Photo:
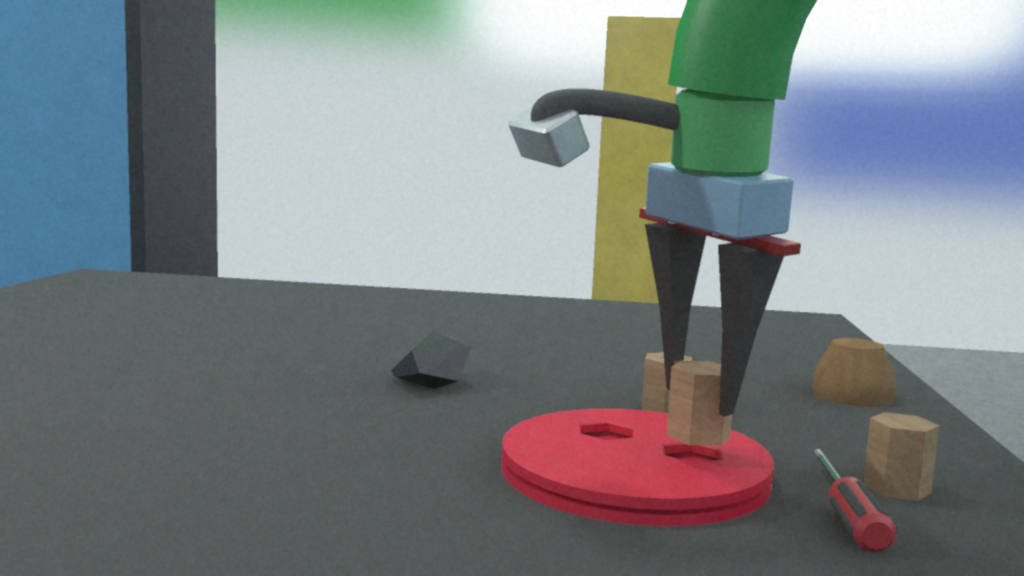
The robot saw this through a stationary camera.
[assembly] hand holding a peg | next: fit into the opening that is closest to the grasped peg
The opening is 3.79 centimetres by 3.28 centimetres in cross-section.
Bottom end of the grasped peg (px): (698, 436)
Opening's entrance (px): (692, 451)
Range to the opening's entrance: 57.7 cm
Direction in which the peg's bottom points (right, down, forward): [-0.05, 0.99, 0.16]
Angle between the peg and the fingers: 6 degrees
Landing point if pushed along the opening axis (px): (696, 456)
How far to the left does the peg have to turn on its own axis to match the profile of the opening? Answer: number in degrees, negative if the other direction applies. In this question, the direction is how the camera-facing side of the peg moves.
-20
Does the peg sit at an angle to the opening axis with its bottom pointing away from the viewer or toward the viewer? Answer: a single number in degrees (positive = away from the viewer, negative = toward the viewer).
0
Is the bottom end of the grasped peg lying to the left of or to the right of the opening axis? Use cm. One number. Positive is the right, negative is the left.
+0.28
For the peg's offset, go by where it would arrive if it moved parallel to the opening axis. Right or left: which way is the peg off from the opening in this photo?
It's off to the right.
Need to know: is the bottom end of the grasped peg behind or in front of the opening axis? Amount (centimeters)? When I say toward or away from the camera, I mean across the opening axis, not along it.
In front, 0.78 cm
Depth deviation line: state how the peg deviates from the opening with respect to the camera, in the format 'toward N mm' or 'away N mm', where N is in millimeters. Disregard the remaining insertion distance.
toward 7.8 mm
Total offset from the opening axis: 0.83 cm
